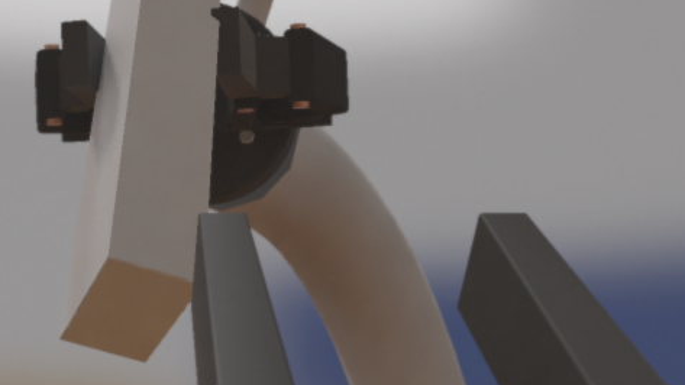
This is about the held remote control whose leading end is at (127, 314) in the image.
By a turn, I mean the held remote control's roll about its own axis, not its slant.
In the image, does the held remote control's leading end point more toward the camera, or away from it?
toward
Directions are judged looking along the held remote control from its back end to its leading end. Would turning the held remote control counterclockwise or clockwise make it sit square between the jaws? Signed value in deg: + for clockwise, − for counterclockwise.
+29
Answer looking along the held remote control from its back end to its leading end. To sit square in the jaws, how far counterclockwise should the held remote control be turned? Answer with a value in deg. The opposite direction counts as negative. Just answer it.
-29
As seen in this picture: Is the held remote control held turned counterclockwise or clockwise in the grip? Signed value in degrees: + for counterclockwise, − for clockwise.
-29
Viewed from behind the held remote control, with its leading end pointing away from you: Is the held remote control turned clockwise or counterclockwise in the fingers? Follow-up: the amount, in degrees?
29 degrees counterclockwise
